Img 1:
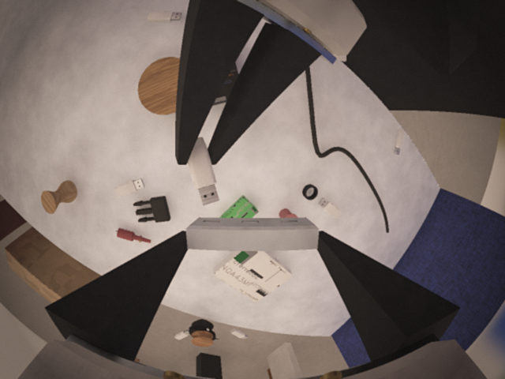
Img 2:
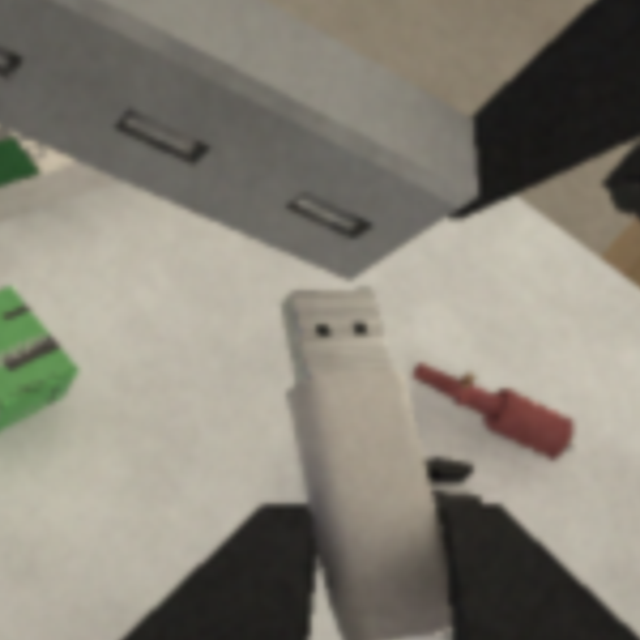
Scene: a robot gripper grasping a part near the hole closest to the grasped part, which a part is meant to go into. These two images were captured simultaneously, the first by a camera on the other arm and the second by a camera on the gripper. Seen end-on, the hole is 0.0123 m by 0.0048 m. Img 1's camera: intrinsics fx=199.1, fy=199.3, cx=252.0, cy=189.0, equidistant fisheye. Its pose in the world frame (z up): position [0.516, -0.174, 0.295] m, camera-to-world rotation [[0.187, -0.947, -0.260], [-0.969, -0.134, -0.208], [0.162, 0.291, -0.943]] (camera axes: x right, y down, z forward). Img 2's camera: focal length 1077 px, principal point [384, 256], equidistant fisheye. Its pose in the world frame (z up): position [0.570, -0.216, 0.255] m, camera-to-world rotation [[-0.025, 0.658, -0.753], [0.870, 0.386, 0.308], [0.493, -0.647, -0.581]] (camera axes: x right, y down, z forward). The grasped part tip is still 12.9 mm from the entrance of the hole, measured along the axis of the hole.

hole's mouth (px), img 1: [211, 221]
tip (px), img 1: [211, 203]
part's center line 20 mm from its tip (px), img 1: [202, 175]
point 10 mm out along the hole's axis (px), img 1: [211, 207]
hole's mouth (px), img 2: [330, 216]
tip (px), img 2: [326, 295]
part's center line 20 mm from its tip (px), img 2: [357, 440]
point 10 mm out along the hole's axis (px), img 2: [328, 276]
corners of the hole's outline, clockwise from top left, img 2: [283, 207], [304, 191], [375, 225], [353, 240]
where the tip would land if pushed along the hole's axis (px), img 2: [329, 216]
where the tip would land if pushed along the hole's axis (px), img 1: [211, 221]
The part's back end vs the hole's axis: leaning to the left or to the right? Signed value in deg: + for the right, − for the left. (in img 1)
-16
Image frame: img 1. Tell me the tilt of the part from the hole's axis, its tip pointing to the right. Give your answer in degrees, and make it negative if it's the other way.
16
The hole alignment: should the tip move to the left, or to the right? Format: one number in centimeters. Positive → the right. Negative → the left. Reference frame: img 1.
0.0
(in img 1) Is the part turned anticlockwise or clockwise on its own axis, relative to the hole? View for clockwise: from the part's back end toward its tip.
anticlockwise
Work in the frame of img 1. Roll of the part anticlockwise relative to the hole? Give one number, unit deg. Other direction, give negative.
16
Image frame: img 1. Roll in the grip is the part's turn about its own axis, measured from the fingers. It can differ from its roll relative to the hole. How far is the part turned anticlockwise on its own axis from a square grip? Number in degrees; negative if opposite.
-25
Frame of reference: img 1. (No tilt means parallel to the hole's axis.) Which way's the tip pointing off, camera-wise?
Toward the camera.
